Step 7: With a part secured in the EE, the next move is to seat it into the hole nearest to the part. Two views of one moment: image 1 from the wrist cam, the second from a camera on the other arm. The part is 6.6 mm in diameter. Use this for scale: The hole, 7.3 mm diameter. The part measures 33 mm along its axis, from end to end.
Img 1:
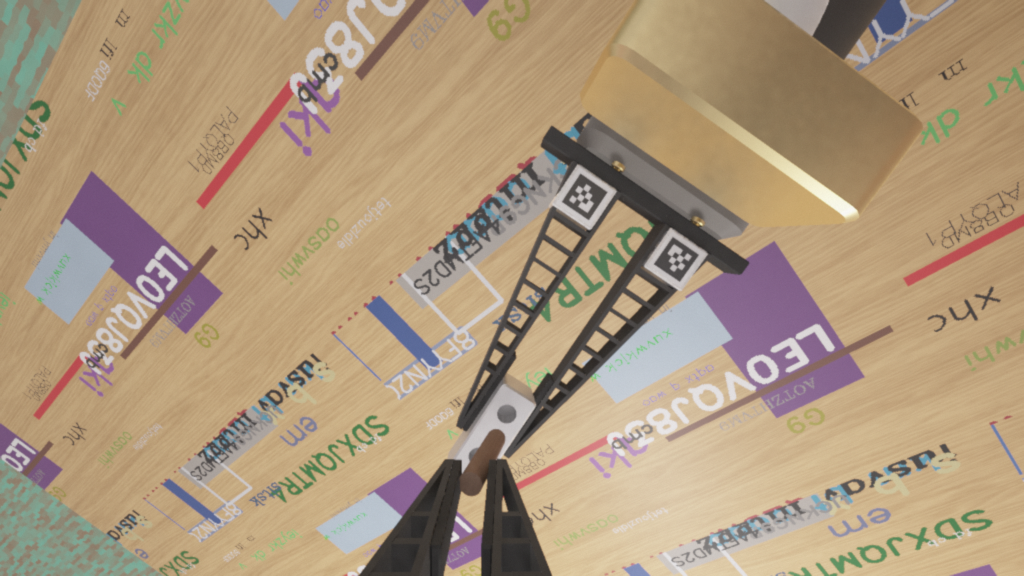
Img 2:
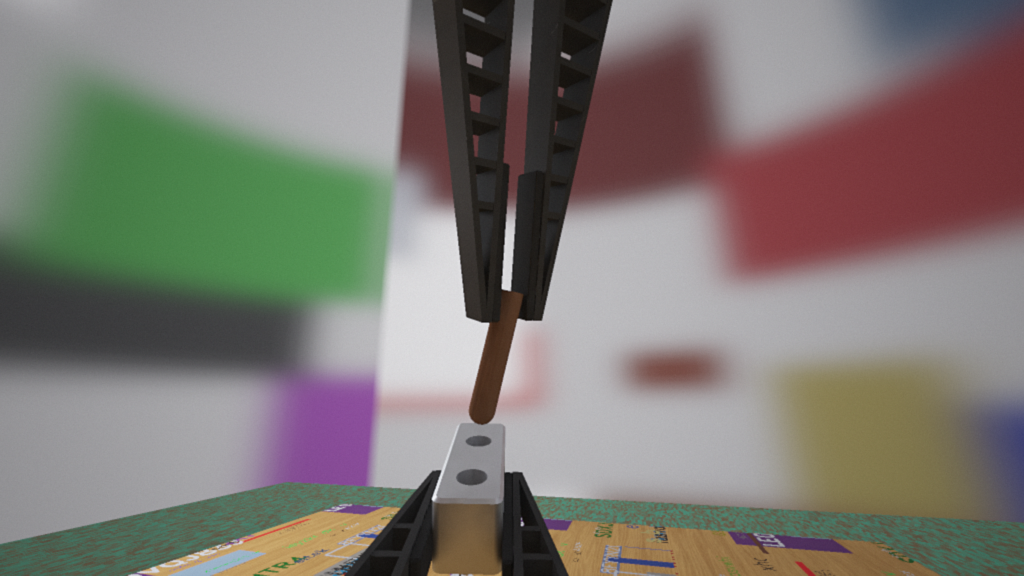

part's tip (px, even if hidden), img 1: (498, 435)
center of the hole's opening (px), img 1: (506, 414)
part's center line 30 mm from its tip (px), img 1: (473, 478)
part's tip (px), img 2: (478, 423)
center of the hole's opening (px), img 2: (471, 476)
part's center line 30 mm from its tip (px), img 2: (507, 303)
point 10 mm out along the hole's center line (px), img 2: (472, 434)
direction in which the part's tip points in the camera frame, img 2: [-0.23, 0.97, -0.03]
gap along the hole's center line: 10.9 mm
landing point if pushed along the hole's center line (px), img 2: (478, 467)
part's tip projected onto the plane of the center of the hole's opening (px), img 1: (497, 422)
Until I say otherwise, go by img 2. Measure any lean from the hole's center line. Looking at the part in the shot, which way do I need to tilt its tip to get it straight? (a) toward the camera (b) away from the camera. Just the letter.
b
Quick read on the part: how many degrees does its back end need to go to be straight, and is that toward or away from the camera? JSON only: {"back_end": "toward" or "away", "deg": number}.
{"back_end": "toward", "deg": 4}
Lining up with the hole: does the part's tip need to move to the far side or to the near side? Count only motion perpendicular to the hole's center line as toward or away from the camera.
near side
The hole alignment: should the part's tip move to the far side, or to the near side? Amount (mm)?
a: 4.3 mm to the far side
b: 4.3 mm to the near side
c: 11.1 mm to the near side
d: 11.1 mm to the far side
b
